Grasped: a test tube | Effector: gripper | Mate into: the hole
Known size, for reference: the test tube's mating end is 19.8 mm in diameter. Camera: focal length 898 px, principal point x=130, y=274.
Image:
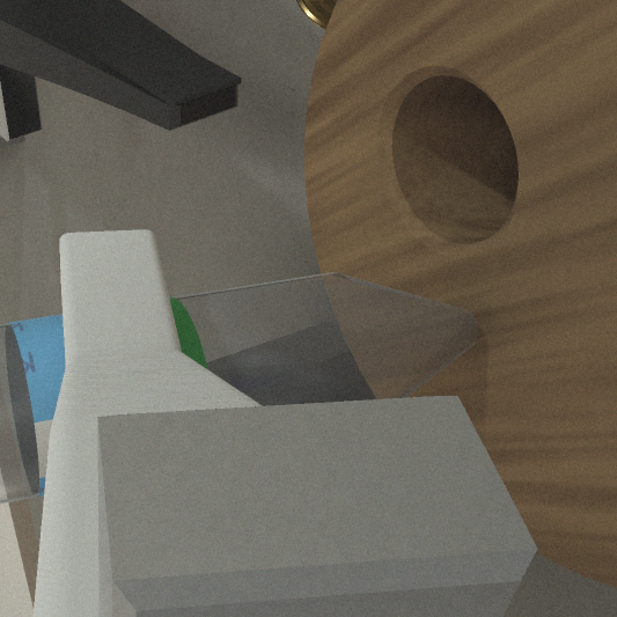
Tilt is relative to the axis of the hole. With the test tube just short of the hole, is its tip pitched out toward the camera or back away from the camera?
Out toward the camera
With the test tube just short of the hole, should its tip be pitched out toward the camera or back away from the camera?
Back away from the camera
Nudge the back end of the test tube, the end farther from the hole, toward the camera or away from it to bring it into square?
Toward the camera
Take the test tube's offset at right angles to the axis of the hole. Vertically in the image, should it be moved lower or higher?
Higher
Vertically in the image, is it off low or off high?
Low
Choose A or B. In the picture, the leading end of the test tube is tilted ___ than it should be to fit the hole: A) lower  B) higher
A
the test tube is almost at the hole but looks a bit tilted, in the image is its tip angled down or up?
its tip is angled down.
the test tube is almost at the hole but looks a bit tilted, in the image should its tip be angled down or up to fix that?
its tip should be angled up.
